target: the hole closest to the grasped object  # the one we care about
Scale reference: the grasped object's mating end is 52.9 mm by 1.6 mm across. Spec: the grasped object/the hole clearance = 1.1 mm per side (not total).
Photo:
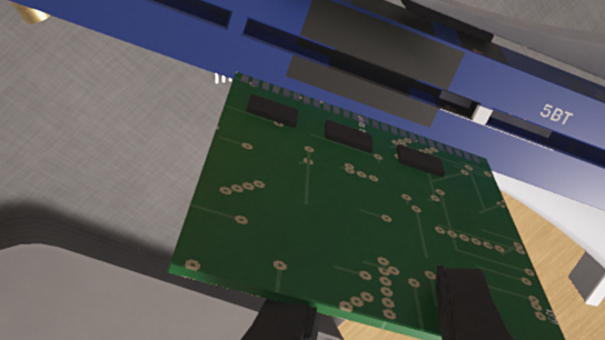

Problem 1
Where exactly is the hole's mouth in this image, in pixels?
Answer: (364, 70)
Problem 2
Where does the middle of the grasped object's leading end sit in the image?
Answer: (365, 120)
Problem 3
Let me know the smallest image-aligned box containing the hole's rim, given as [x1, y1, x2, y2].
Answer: [242, 17, 478, 118]
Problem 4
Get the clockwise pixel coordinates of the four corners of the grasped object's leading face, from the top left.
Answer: (239, 72), (483, 156), (479, 163), (236, 79)
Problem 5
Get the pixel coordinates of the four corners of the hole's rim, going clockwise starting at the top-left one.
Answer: (247, 17), (478, 104), (471, 118), (242, 34)
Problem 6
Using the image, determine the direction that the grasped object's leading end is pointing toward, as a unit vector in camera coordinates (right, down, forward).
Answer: [-0.07, -0.49, 0.87]
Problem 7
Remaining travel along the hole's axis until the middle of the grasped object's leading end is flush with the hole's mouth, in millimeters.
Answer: 21 mm
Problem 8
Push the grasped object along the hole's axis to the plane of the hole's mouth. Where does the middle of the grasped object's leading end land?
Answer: (366, 81)
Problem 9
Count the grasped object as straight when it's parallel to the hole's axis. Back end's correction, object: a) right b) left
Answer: b
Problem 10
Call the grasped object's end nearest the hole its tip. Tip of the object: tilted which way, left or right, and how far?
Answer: 3° to the left
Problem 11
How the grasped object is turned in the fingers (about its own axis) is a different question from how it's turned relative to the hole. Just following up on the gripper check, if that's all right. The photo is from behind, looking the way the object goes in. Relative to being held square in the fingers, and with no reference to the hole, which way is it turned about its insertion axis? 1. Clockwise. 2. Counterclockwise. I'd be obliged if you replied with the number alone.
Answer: 1
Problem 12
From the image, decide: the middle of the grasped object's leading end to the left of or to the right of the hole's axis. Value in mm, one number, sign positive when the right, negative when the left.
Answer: 0
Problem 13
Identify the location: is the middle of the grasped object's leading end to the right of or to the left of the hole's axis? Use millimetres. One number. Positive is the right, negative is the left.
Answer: 0
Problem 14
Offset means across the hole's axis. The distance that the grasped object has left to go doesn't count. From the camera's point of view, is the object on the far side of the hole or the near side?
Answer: The far side
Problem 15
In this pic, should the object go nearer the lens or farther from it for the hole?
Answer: Nearer
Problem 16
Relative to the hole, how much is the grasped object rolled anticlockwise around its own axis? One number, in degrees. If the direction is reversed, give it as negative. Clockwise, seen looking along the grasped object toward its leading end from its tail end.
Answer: -1
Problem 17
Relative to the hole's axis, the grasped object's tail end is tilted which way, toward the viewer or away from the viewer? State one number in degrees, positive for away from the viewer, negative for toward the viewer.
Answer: 1
